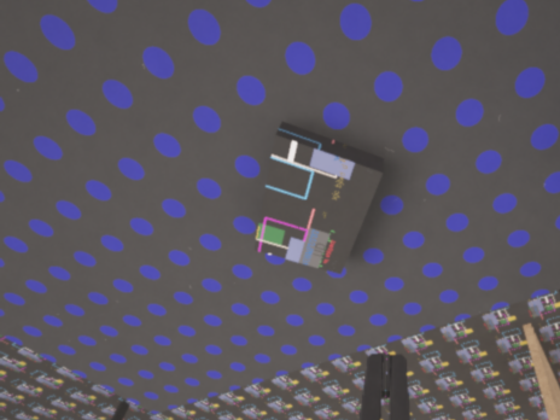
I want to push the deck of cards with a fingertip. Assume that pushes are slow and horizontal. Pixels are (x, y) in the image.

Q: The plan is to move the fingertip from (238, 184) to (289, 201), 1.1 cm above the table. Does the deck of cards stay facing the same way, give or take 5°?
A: Yes.
